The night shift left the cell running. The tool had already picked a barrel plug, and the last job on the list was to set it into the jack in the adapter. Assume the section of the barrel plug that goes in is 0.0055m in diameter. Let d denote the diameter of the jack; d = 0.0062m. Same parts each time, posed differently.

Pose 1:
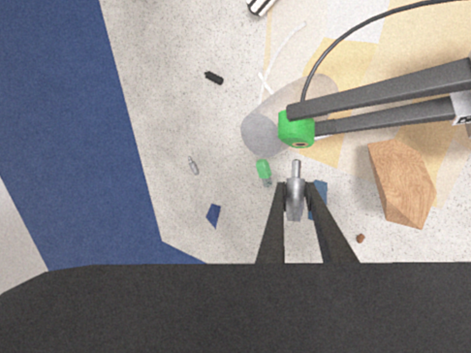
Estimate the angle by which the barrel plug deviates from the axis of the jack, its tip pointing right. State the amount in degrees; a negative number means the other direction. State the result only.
2

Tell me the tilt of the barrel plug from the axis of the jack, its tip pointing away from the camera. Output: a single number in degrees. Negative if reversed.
0

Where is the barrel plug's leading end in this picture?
[296, 159]

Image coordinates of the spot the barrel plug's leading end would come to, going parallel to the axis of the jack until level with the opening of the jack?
[296, 143]

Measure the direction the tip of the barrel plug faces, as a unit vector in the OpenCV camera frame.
[0.06, -0.96, 0.28]

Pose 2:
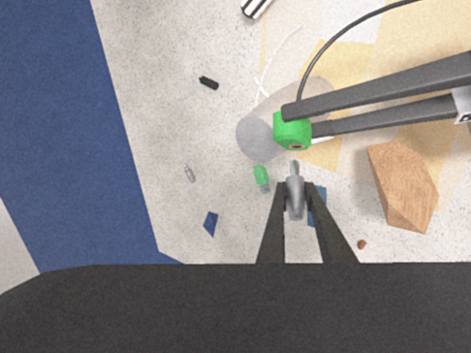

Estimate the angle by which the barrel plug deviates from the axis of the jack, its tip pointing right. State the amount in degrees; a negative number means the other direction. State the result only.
-1

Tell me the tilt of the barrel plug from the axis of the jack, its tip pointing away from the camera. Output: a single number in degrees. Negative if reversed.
12

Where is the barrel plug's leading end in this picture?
[294, 160]

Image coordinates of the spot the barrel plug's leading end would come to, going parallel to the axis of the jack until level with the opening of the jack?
[294, 150]

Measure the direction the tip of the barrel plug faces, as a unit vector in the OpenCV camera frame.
[-0.02, -0.87, 0.49]

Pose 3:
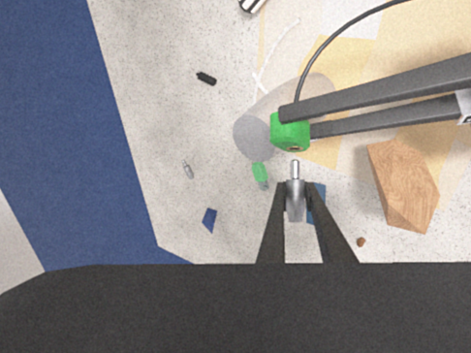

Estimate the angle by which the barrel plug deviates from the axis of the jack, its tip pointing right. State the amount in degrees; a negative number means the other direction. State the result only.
0

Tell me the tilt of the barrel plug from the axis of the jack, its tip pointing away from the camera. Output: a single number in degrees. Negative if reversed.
-7

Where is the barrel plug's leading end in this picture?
[295, 159]

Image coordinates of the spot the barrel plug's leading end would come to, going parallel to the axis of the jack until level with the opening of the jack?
[295, 151]

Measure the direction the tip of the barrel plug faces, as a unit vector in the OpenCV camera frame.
[0.00, -0.99, 0.16]

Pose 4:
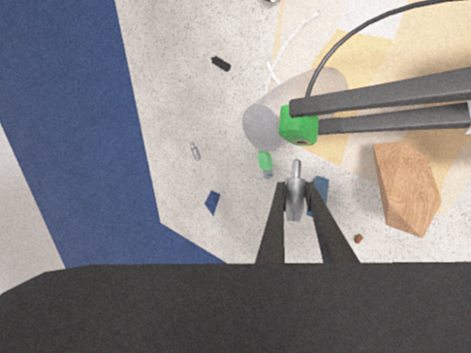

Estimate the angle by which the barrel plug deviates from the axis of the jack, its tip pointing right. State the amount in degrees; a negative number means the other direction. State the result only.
-2

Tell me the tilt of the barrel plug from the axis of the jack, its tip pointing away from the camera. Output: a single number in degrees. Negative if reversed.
2

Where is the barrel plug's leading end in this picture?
[296, 159]

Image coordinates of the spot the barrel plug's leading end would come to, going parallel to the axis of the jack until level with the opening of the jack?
[298, 144]

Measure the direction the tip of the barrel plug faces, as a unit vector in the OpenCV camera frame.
[0.06, -0.96, 0.28]
